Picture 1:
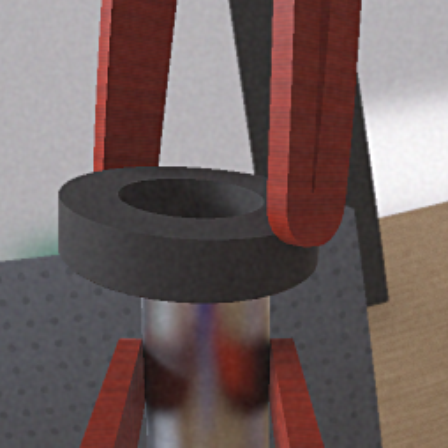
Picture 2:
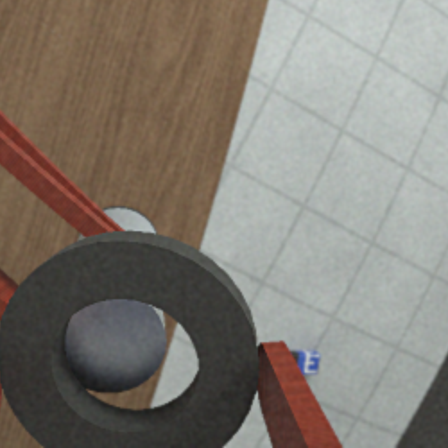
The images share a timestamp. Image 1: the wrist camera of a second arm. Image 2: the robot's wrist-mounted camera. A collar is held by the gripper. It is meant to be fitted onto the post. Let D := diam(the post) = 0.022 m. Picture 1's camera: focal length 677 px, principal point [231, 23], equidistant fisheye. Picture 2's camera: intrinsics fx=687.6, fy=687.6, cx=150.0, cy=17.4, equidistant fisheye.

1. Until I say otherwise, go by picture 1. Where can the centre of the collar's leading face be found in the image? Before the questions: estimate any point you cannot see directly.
[188, 251]
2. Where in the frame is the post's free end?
[205, 276]
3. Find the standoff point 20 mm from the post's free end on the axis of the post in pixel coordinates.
[203, 161]
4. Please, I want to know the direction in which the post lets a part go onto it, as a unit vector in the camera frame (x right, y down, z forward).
[0.01, 0.99, -0.11]
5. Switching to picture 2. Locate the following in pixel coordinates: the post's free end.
[107, 342]
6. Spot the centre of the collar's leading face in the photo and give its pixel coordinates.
[132, 348]
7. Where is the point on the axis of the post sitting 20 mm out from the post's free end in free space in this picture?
[102, 385]
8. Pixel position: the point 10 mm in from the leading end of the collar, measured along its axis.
[123, 368]
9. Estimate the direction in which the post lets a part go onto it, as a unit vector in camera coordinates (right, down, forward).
[-0.02, 0.11, 0.99]
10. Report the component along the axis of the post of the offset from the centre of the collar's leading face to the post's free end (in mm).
3.7 mm
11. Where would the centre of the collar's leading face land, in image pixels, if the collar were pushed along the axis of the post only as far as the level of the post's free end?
[132, 341]
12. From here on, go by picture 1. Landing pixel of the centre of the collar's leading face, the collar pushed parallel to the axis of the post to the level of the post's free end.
[188, 271]
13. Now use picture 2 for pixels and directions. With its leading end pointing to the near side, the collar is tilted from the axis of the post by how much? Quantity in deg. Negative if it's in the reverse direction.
-1
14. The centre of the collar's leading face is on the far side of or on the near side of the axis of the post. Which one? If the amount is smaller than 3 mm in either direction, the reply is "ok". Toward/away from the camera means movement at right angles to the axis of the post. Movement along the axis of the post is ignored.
ok
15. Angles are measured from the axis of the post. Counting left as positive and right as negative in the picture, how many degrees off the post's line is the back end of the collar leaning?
8°
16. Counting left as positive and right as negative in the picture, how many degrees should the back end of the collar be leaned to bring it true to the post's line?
-8°
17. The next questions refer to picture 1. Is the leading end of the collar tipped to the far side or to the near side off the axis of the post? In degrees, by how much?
far side, 7°
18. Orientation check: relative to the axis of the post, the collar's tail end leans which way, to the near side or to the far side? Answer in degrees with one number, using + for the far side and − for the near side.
-7
